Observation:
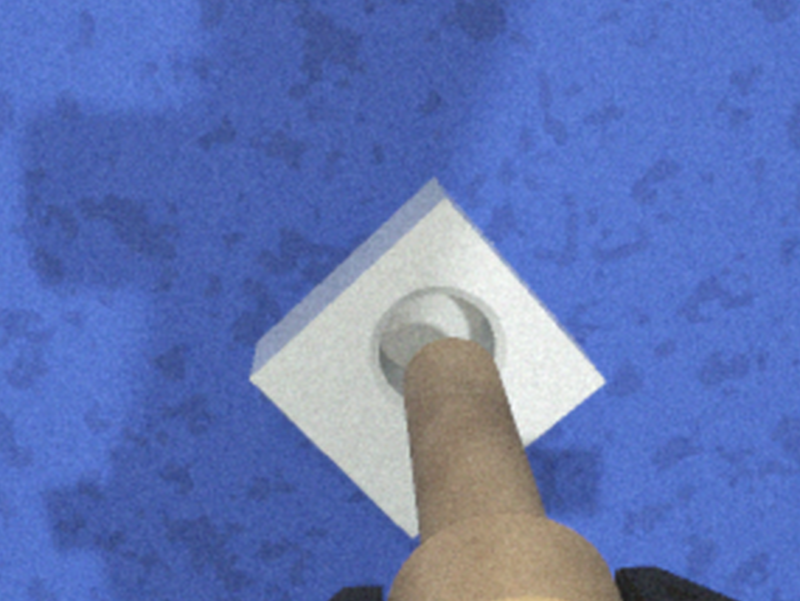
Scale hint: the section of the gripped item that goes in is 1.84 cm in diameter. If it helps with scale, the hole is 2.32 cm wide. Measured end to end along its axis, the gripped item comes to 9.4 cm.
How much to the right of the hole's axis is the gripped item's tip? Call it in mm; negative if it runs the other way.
0.8

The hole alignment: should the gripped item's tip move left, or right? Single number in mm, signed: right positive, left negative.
-0.8

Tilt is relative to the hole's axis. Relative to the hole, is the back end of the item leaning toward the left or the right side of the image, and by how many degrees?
Toward the left side, 2 degrees

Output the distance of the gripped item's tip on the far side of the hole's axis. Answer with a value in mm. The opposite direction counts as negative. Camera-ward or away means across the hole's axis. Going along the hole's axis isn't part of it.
3.1

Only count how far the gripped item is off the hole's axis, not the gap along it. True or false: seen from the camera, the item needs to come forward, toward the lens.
True

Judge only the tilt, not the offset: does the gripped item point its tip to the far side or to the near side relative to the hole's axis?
near side

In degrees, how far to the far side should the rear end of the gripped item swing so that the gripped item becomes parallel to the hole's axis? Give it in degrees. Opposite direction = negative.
-3

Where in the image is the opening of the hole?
(438, 354)

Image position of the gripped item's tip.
(451, 383)

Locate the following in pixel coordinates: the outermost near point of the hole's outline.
(421, 299)

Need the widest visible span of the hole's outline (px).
119 px

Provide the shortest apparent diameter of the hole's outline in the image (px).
112 px

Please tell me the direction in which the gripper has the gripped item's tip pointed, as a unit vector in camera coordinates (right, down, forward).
[0.01, -0.49, 0.87]

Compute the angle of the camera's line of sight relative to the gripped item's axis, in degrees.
23°

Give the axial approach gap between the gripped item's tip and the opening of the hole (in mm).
9.4 mm

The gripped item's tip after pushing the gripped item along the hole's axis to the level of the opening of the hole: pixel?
(446, 367)
